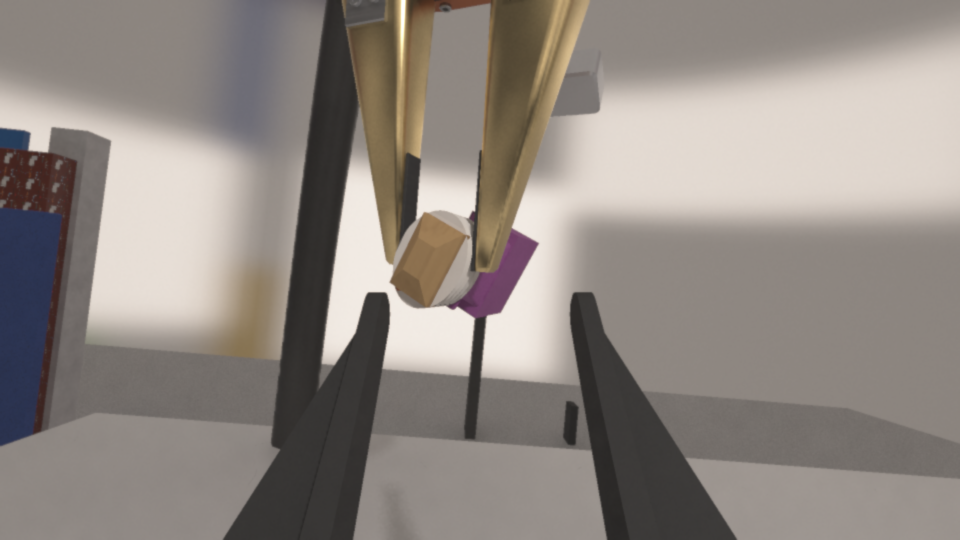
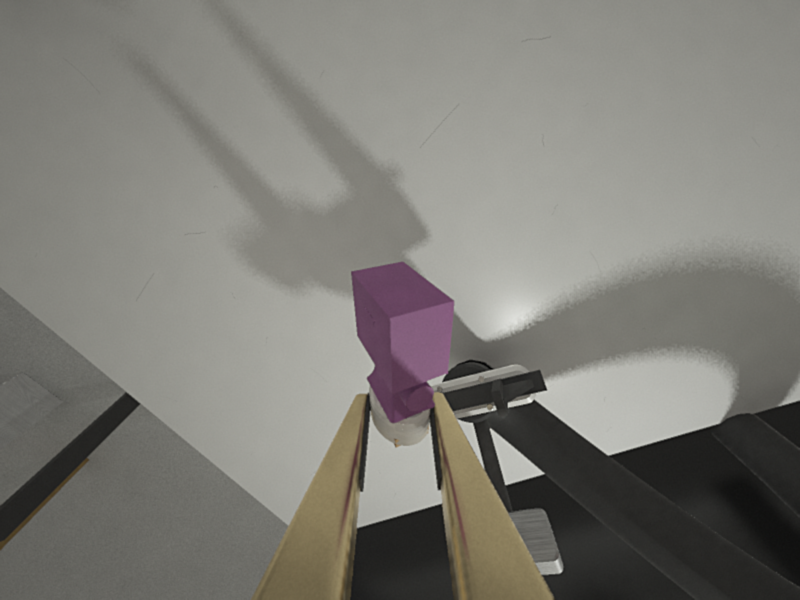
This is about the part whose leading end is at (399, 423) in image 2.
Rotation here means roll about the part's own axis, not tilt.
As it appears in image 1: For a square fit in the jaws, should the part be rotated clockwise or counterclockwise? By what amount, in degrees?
25° counterclockwise

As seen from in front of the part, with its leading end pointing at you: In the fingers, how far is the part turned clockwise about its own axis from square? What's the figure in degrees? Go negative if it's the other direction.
+25

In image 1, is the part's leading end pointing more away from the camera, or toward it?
Toward

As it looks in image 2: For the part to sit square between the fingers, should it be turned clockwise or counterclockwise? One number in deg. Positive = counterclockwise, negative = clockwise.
-25
